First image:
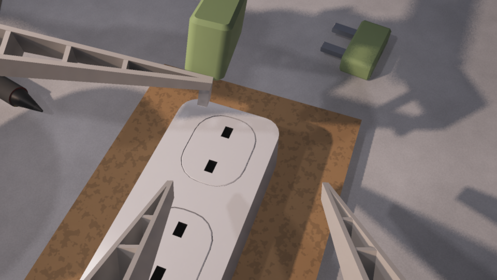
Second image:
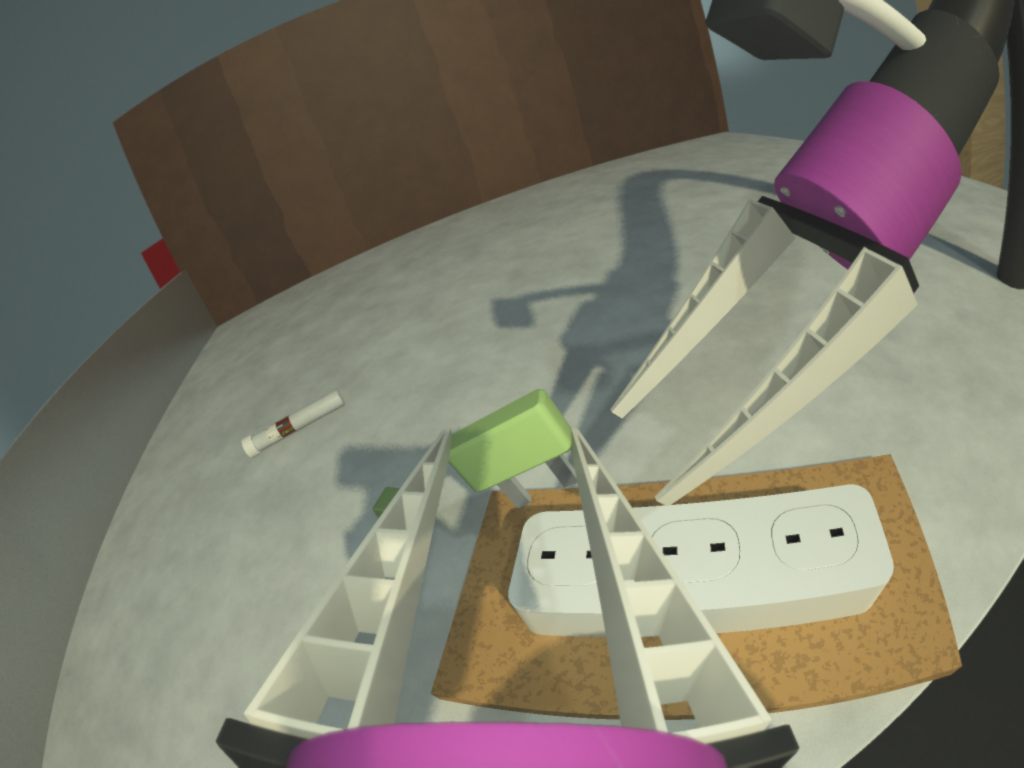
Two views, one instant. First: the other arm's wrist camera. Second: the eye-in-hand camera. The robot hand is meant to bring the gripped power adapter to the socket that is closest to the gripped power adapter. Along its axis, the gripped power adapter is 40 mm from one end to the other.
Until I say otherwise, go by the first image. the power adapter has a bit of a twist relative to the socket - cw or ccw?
ccw
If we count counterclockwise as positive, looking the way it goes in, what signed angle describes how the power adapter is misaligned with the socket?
10°
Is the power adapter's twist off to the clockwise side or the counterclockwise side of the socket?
counterclockwise
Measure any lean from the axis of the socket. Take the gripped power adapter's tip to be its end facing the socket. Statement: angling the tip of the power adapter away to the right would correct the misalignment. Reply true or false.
true
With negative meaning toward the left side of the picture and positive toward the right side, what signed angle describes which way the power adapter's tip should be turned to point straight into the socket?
+13°
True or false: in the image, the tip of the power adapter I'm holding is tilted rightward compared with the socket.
False
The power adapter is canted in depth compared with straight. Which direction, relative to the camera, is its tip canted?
Toward the camera
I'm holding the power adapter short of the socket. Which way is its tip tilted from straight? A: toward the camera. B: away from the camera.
A
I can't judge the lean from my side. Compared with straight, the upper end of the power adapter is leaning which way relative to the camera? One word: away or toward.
away
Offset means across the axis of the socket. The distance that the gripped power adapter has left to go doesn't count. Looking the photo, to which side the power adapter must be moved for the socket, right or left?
Right
